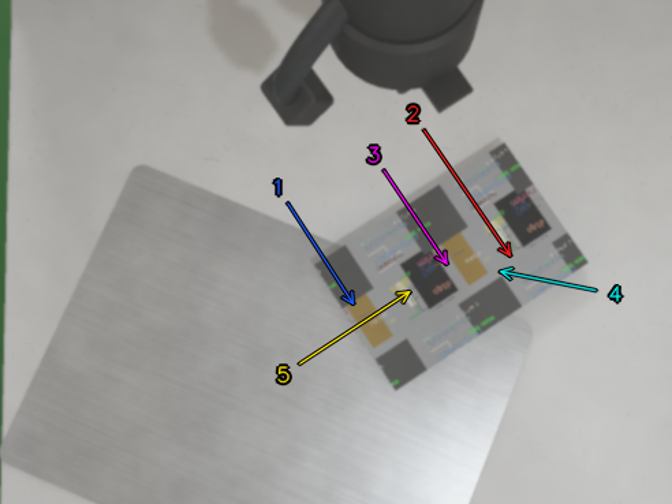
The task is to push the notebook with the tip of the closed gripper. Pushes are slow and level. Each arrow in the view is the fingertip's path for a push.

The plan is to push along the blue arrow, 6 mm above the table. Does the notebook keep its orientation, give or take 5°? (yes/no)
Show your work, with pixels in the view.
The push goes from (287, 203) to (353, 303).
In the view, it goes mostly down.
The center of mass is at (450, 265).
The push's line passes left of the center of mass.
Pushing down, left of the center of mass, turns it counterclockwise.
Answer: no
